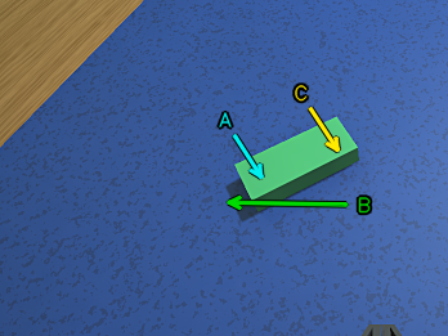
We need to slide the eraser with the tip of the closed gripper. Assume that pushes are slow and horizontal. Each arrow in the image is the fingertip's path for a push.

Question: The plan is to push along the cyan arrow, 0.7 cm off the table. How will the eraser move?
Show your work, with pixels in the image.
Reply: The push goes from [235, 136] to [261, 176].
In the image, it goes mostly down.
The center of mass is at [298, 162].
The push's line passes left of the center of mass.
Pushing down, left of the center of mass, turns it counterclockwise.
Answer: It slides, and turns counterclockwise by about 35° (seen from above).
